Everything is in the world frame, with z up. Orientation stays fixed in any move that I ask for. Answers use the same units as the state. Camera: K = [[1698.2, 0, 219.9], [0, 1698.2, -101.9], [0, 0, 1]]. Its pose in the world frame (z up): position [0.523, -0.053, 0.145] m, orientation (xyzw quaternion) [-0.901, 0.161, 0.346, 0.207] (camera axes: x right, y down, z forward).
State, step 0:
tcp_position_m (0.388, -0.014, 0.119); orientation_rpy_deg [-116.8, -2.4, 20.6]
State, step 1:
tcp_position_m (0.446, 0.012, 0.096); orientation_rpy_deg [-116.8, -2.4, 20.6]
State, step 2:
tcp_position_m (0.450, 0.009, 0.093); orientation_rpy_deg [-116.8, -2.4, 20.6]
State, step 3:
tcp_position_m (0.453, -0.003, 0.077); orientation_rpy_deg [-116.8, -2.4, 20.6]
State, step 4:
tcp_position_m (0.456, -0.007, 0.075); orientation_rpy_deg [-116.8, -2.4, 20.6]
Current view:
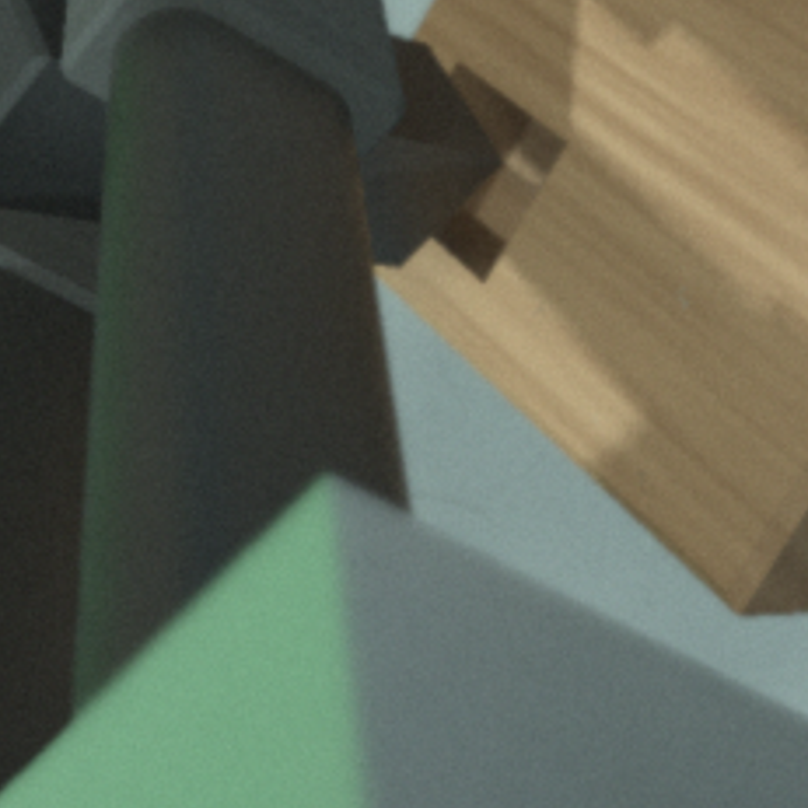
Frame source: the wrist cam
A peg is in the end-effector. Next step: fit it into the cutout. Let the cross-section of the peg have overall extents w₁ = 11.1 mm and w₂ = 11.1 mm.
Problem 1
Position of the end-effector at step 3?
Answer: (0.453, -0.003, 0.077)
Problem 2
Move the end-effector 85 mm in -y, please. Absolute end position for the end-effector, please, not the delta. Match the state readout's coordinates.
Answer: (0.456, -0.092, 0.075)
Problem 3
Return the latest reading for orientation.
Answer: [-116.8, -2.4, 20.6]
